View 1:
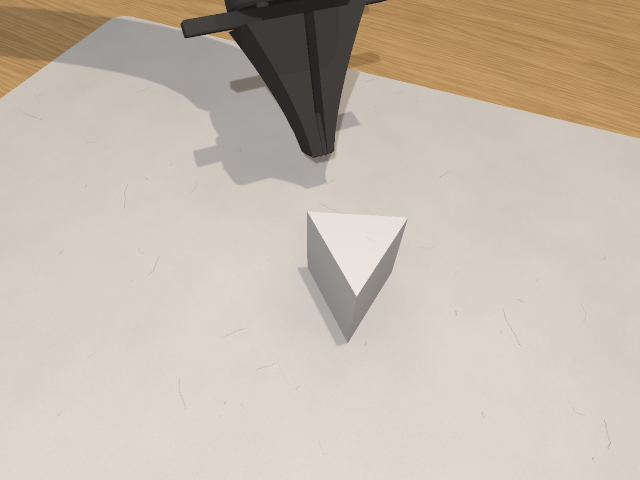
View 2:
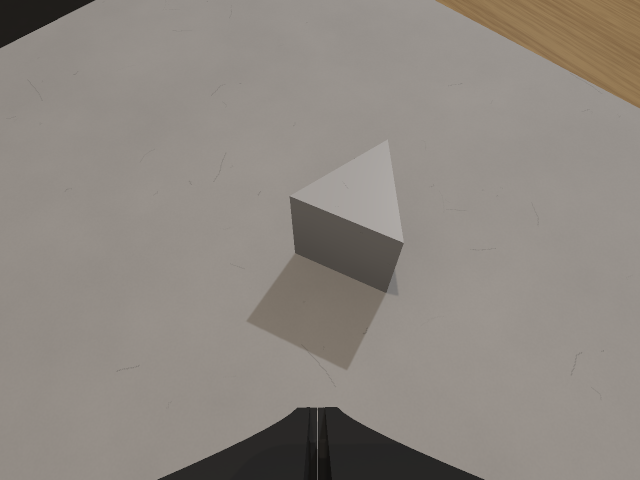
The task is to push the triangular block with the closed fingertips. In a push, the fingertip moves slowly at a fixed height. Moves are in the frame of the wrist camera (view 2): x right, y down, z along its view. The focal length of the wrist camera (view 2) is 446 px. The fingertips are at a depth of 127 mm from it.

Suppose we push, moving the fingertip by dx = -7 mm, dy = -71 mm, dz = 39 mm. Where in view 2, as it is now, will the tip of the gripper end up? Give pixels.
[300, 198]

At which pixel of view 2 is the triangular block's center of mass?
[355, 222]

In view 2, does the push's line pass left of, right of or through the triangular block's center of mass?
Left of it

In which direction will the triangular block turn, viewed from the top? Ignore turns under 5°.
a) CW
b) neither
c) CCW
a

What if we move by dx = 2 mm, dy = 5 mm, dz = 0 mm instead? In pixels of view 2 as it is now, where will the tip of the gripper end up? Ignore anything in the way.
[324, 453]

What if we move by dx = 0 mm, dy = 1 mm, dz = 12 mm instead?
[317, 423]

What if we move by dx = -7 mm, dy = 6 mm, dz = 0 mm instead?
[294, 455]
